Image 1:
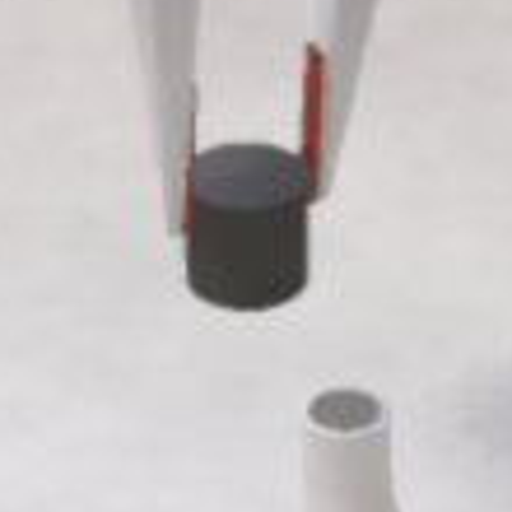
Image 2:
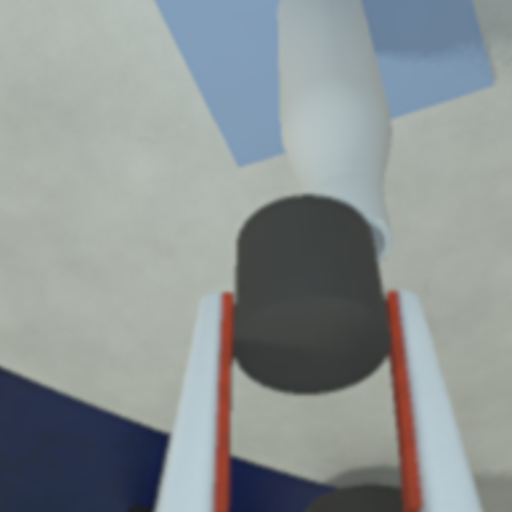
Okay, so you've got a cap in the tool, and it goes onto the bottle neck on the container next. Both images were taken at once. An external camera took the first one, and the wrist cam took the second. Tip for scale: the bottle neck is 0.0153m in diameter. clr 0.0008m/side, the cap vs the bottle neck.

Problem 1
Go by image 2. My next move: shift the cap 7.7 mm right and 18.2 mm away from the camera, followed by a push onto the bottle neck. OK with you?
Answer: Yes. It's already straight, so go ahead.
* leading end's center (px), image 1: x=247, y=277
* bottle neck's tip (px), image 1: x=345, y=410
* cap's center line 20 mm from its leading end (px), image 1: x=246, y=176
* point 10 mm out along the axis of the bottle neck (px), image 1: x=344, y=360
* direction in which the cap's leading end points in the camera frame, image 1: [0.04, 0.91, 0.40]
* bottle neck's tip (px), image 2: x=351, y=245
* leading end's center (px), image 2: x=305, y=246
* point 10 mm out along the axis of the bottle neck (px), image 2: x=356, y=283
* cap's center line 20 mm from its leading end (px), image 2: x=312, y=347
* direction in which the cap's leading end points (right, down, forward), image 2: [-0.01, -0.53, 0.85]
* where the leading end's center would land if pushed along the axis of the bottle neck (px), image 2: x=301, y=172
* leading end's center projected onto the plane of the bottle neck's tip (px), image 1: x=250, y=370

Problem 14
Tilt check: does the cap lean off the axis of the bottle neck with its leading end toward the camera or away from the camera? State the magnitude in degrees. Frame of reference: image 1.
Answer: 0 deg
